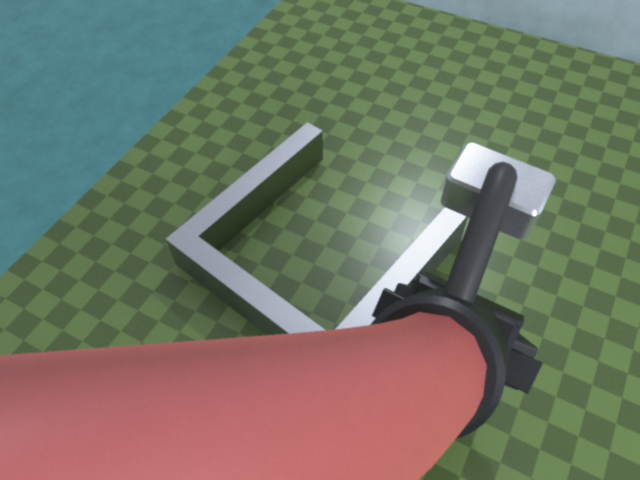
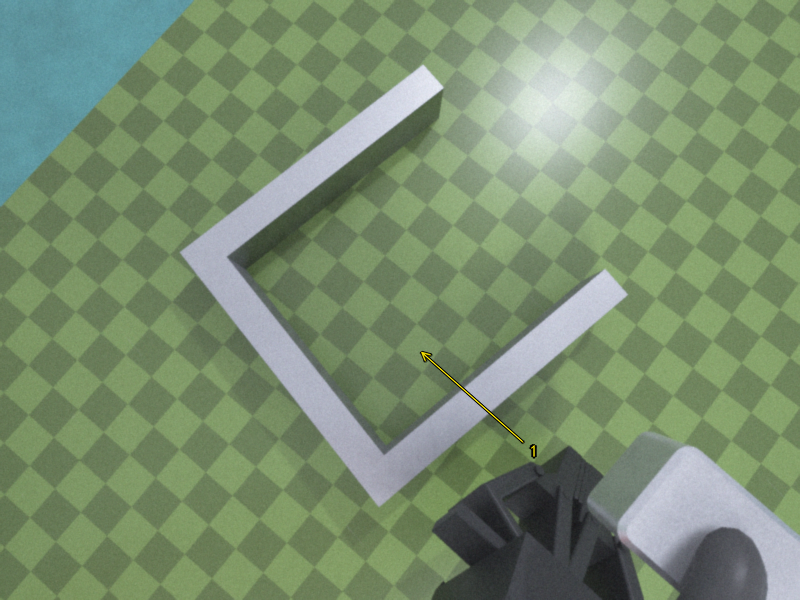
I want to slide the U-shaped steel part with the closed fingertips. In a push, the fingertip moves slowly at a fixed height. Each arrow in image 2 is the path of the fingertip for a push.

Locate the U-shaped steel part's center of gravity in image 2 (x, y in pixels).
(372, 303)
